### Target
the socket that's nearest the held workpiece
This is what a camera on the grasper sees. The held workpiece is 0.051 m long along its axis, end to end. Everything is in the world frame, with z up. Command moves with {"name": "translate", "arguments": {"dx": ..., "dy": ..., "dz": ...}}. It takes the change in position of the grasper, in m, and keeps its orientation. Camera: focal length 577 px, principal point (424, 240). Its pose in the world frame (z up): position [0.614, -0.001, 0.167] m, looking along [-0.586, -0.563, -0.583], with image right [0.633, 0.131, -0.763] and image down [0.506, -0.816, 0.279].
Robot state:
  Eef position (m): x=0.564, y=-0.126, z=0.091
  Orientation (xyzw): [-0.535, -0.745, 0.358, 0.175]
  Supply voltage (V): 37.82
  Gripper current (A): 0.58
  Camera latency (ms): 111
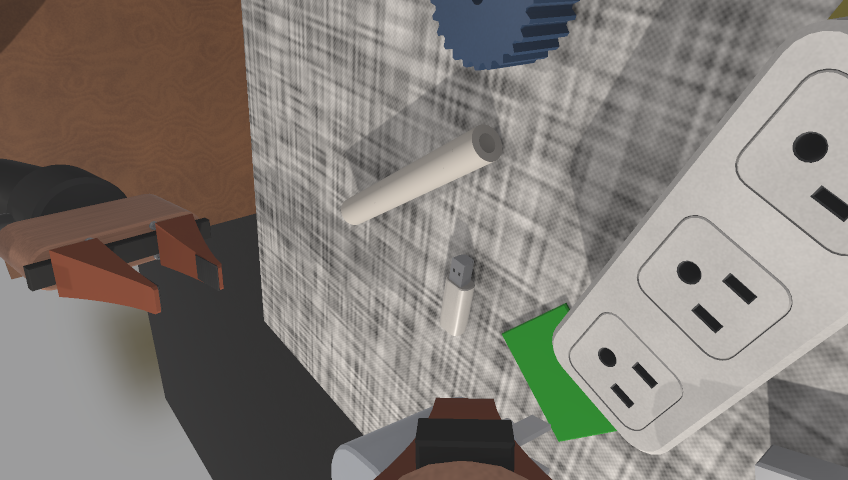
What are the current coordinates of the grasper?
x=0.564, y=-0.126, z=0.091
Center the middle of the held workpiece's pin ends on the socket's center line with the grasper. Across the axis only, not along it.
{"name": "translate", "arguments": {"dx": 0.002, "dy": 0.001, "dz": 0.000}}
